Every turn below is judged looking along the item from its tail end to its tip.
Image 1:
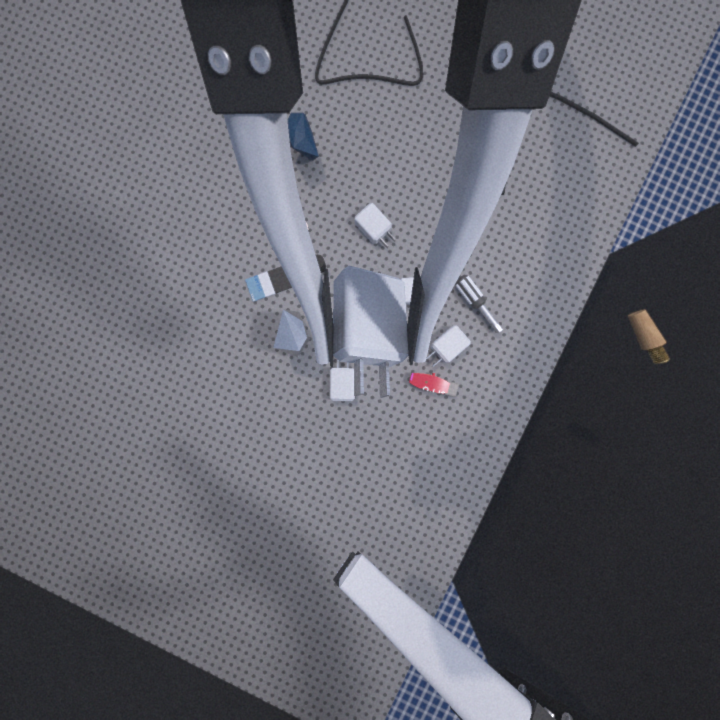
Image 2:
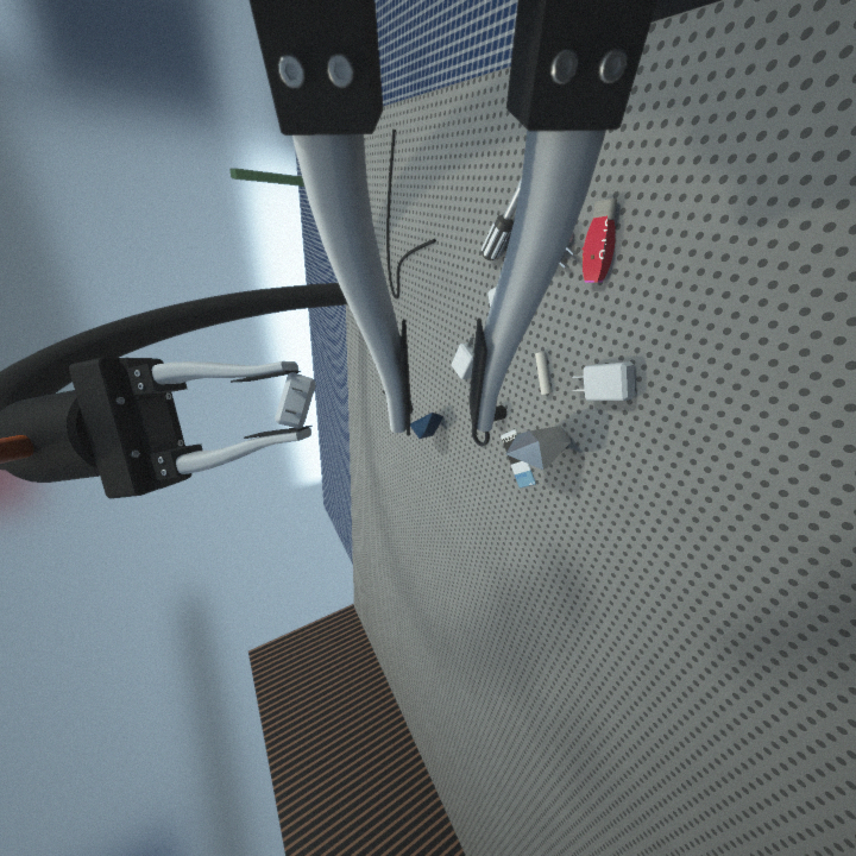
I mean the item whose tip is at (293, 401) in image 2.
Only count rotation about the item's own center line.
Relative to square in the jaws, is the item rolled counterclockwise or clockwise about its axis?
counterclockwise
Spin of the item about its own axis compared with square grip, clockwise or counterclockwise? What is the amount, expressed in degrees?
26 degrees counterclockwise
